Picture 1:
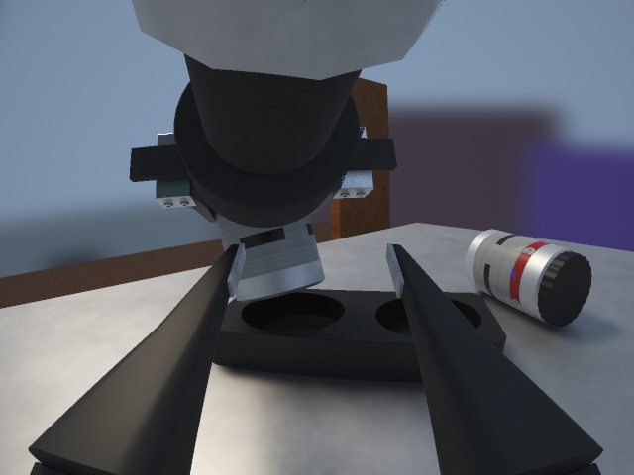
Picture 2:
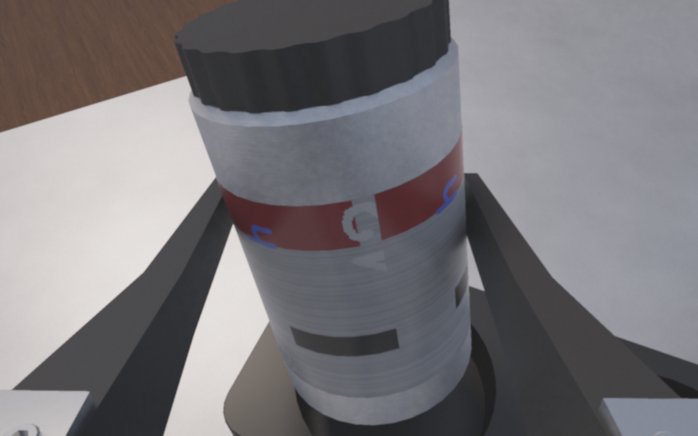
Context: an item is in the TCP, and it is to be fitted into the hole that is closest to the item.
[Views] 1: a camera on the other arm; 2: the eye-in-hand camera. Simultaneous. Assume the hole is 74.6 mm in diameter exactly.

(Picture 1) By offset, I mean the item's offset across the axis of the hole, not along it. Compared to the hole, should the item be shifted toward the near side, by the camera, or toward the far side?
Toward the near side, 4 mm.
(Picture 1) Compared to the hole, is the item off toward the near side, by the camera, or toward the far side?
Toward the far side, 4 mm.
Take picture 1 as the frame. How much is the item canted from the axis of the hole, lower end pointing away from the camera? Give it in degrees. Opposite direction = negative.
-15
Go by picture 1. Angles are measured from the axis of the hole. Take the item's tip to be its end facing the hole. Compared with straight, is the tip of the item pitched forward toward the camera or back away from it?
The tip is pitched forward toward the camera.
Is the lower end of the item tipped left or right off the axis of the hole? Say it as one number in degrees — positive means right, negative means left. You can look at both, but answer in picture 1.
12
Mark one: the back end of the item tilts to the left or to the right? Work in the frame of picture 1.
left
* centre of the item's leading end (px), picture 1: (281, 291)
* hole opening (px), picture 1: (292, 309)
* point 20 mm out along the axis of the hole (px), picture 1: (291, 283)
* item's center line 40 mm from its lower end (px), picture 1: (267, 237)
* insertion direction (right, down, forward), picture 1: [0.03, 0.98, 0.19]
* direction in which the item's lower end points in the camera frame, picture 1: [0.25, 0.97, -0.04]
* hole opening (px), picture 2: (394, 371)
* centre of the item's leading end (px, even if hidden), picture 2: (377, 344)
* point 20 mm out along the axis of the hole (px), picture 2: (399, 348)
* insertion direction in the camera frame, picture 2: [-0.01, 0.63, 0.77]
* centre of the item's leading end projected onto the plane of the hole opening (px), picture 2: (375, 359)
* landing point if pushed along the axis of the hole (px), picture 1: (282, 308)
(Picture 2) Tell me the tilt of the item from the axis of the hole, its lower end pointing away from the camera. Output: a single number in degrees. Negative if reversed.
-14
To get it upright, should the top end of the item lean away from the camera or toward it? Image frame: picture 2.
toward
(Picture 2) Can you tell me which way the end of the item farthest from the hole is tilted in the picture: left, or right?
Left
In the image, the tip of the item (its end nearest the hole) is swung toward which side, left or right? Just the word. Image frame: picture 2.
right
